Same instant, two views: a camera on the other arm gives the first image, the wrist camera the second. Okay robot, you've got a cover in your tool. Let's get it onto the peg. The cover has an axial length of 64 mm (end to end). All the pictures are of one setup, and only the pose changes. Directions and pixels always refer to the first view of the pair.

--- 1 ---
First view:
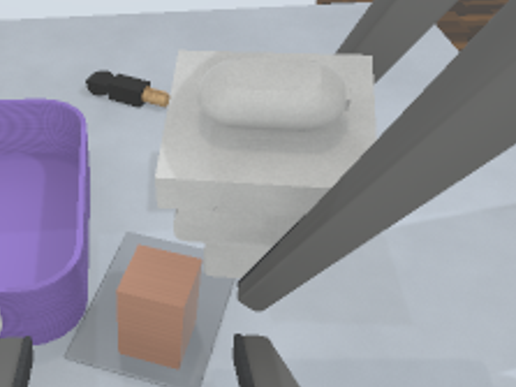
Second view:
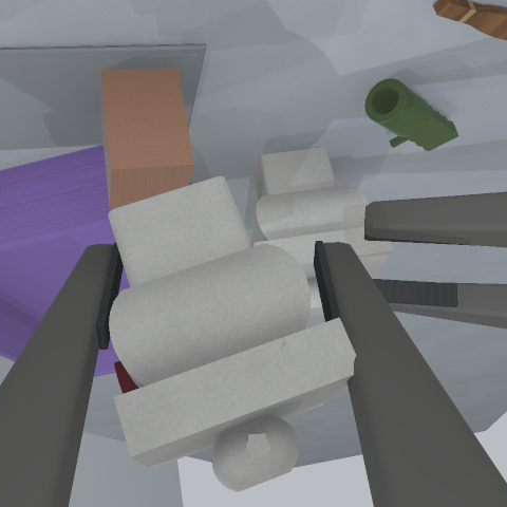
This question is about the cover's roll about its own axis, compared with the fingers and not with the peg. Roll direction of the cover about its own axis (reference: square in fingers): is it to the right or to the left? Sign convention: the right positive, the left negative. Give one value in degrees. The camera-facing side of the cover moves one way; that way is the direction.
-1
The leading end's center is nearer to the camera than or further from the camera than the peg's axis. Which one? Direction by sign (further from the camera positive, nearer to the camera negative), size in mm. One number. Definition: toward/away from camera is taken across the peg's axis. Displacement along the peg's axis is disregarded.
-5.3
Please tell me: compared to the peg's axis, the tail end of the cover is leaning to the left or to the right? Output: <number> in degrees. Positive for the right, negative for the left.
-3
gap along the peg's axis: 24.8 mm

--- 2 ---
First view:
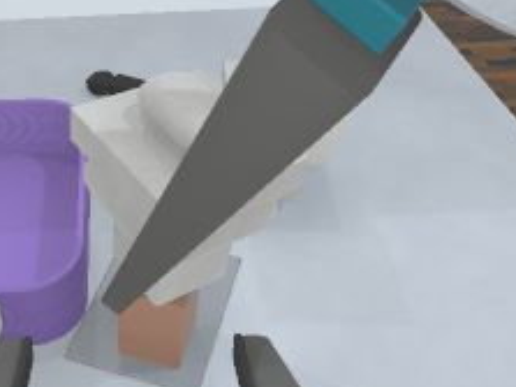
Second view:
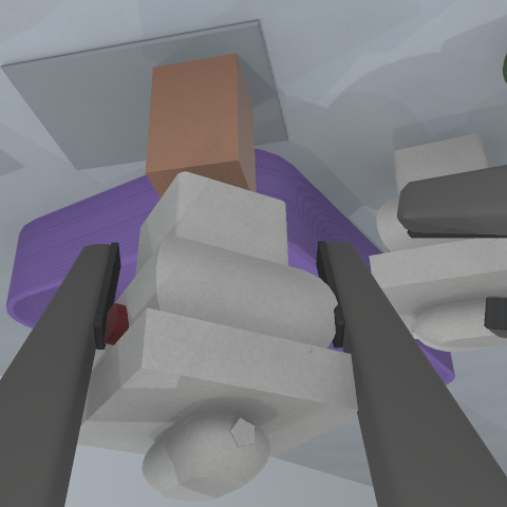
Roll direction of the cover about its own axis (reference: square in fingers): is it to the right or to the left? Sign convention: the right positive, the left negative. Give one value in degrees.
-26
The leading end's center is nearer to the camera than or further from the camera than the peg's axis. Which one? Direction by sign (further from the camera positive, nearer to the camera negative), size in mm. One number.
-3.8
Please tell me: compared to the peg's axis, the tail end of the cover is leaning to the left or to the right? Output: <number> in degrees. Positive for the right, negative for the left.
4
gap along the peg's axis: 9.7 mm
